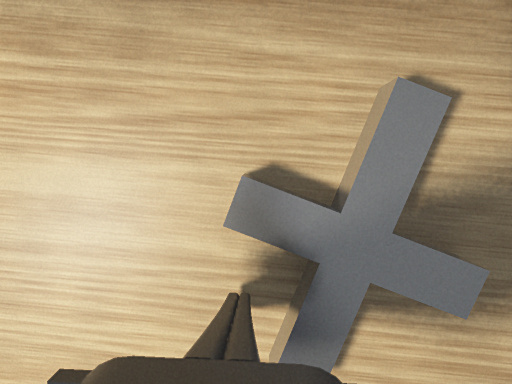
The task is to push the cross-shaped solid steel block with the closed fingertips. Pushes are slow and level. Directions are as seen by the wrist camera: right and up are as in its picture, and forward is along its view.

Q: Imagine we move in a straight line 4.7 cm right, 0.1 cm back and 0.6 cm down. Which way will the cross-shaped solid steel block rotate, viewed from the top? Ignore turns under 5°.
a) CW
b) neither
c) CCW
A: c
